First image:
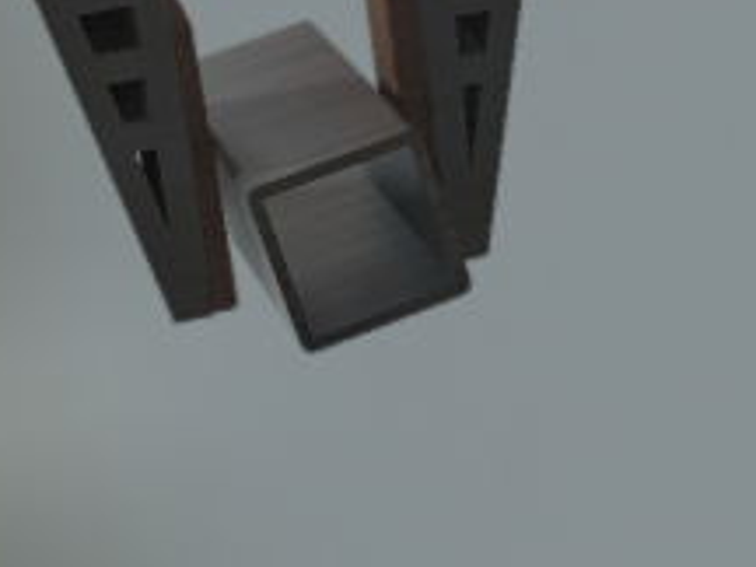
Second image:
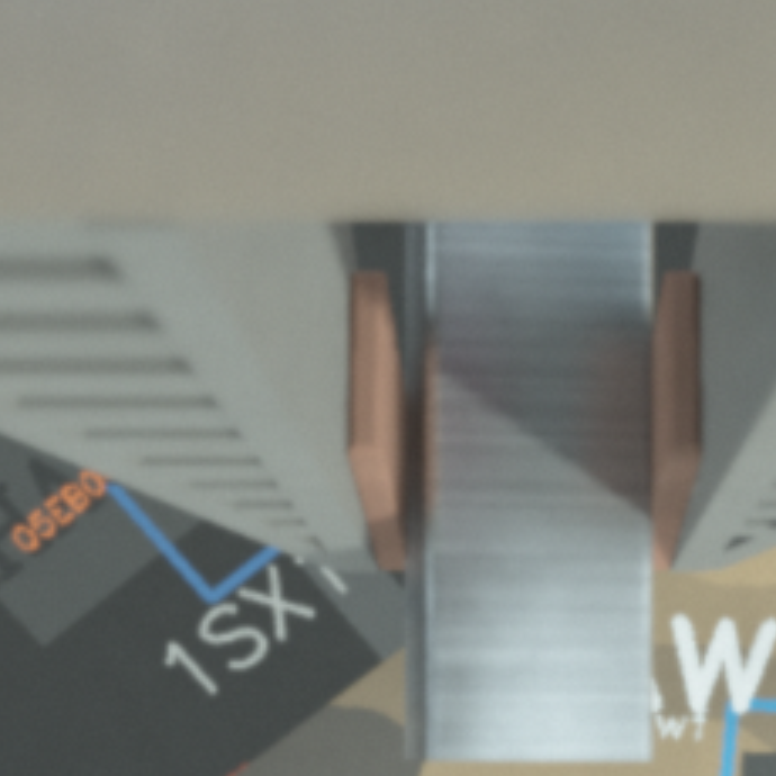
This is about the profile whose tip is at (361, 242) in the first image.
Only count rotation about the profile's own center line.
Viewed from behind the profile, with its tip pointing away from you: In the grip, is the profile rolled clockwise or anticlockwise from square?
clockwise
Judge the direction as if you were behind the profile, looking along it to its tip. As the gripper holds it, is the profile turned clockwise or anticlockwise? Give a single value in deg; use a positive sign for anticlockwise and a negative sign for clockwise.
-9
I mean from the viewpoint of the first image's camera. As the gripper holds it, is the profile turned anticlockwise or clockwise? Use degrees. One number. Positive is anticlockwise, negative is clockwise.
+9
